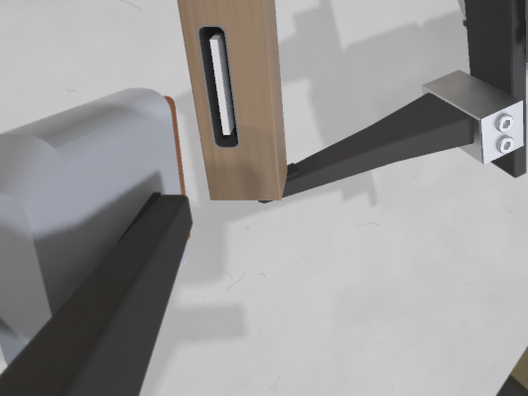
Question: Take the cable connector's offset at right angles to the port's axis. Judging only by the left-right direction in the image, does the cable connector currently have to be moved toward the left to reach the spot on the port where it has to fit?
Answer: No
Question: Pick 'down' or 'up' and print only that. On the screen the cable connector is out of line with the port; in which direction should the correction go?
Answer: up
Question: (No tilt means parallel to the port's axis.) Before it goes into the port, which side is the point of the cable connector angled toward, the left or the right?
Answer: It's angled toward the right.
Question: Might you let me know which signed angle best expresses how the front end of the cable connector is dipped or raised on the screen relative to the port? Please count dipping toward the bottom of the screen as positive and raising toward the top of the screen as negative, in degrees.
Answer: +10°
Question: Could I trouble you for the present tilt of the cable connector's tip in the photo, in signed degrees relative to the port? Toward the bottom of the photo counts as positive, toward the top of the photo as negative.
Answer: +10°
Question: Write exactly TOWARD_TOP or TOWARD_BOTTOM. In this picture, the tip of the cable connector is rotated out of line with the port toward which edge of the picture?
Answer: TOWARD_BOTTOM
